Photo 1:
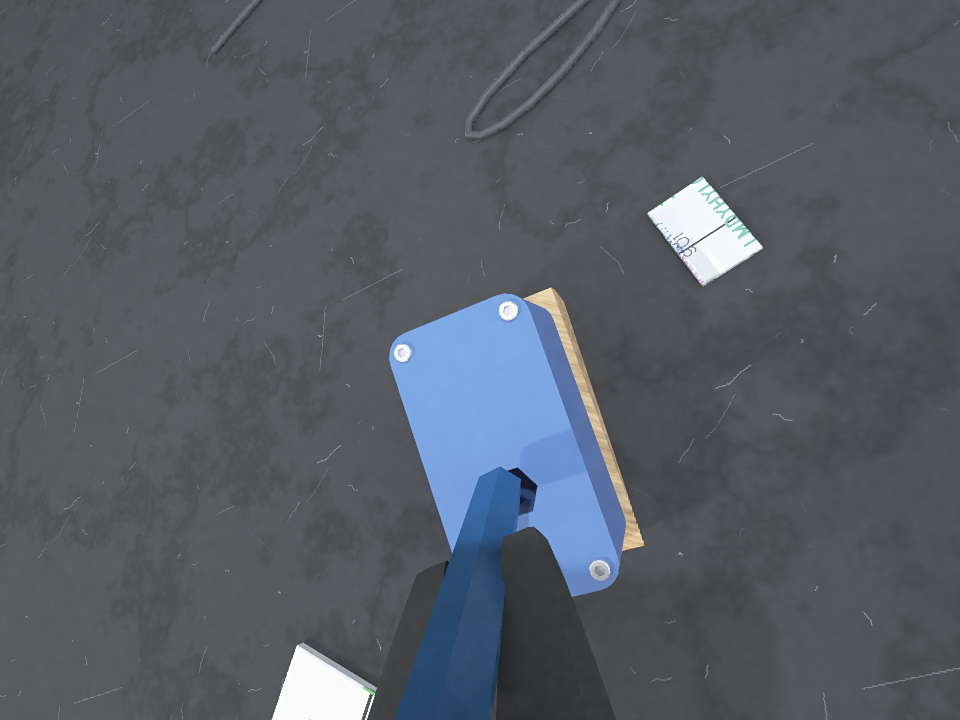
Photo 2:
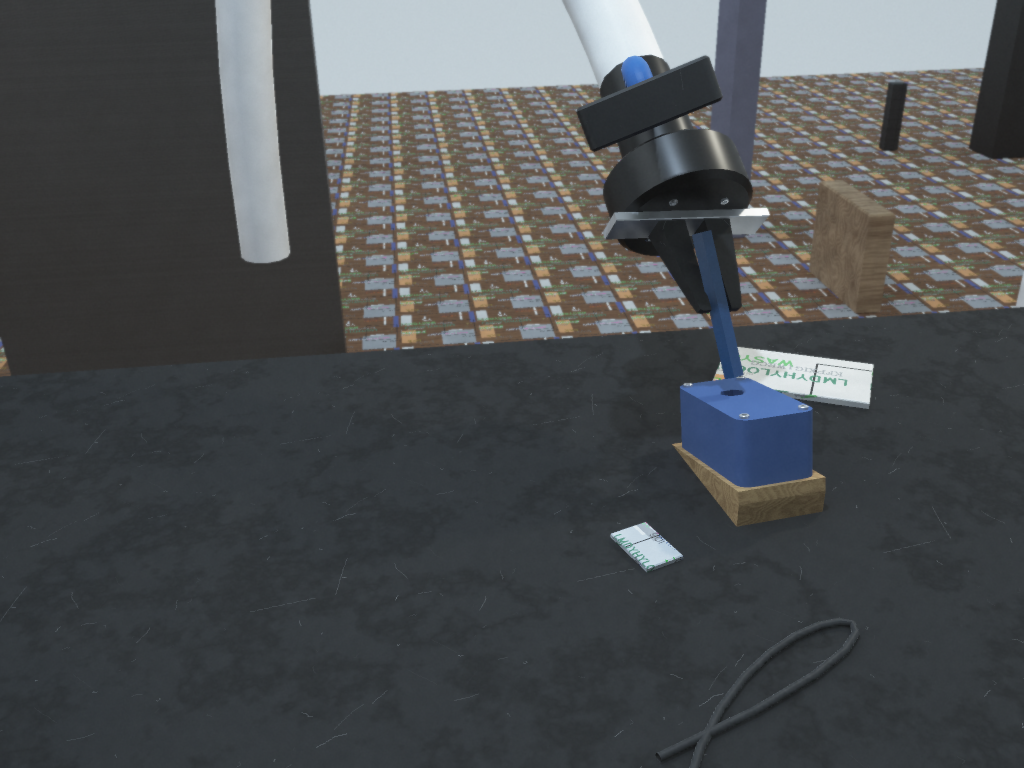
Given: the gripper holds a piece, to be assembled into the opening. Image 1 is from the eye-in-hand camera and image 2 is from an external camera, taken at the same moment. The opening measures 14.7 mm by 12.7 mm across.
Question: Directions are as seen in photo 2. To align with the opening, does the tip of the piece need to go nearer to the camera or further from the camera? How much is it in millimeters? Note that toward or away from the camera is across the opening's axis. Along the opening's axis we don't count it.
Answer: Further, 3.3 mm
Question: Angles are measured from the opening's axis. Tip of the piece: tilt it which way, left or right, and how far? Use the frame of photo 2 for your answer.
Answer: 11° to the left
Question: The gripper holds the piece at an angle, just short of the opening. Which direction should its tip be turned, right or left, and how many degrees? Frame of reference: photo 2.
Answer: Left, 11 degrees
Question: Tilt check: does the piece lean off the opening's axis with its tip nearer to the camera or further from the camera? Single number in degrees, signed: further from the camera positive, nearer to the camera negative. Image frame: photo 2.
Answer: -7
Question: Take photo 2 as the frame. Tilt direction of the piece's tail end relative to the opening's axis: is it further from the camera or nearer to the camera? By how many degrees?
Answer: Further, 7°
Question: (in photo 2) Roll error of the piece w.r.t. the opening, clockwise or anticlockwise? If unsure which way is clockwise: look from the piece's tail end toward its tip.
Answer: Anticlockwise
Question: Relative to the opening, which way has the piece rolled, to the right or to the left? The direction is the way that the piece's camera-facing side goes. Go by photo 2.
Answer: Right
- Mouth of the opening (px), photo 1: (513, 493)
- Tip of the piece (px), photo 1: (499, 489)
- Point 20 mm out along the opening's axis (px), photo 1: (493, 512)
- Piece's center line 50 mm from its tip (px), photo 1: (474, 597)
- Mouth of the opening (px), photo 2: (732, 392)
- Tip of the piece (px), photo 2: (734, 376)
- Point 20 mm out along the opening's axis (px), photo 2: (731, 359)
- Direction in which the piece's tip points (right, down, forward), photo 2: [0.24, 0.97, 0.08]
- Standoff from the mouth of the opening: 10.6 mm
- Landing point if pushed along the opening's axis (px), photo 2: (734, 394)
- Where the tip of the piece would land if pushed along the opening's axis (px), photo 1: (509, 480)
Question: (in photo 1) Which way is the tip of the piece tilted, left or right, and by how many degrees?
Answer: Left, 10 degrees
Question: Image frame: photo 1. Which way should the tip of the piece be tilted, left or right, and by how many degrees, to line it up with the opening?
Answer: Right, 10 degrees
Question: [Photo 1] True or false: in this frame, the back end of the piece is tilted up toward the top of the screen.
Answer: False
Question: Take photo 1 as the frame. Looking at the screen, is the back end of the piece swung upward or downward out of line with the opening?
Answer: downward
